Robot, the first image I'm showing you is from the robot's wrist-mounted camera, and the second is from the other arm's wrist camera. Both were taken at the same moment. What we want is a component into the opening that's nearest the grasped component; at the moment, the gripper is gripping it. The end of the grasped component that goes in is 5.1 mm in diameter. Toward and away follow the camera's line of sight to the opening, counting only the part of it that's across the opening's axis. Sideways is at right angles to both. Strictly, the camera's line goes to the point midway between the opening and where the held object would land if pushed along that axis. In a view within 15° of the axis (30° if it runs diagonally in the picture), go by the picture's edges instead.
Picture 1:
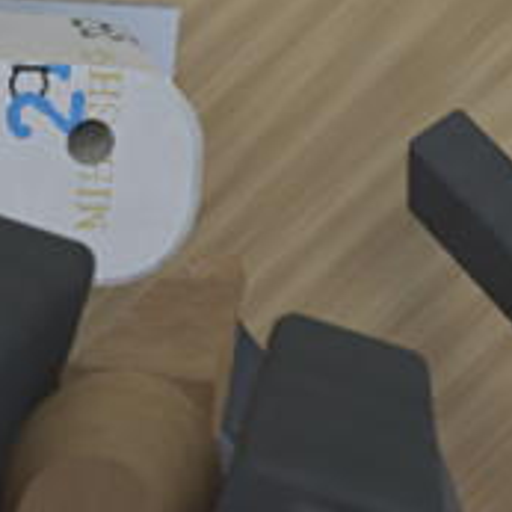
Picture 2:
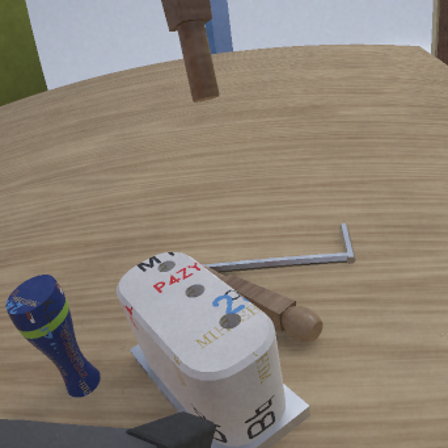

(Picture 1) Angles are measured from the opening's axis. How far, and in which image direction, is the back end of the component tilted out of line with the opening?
11.6° to the left
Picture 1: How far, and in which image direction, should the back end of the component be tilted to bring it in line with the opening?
11.6° to the right
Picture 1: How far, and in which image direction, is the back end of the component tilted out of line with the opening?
11.6° to the left
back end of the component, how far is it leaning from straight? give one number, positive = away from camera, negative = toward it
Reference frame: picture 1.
-16.9°
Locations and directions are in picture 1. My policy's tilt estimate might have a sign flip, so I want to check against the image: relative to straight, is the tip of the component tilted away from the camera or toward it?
The tip is tilted away from the camera.
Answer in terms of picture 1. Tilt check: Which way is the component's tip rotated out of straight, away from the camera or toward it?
The tip is rotated 16.9° away from the camera.
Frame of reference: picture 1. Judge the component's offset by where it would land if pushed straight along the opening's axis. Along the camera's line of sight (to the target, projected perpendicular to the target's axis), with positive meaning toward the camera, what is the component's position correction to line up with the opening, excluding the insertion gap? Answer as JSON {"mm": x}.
{"mm": -2}
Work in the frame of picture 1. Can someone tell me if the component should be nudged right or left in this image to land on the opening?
It should be nudged left.
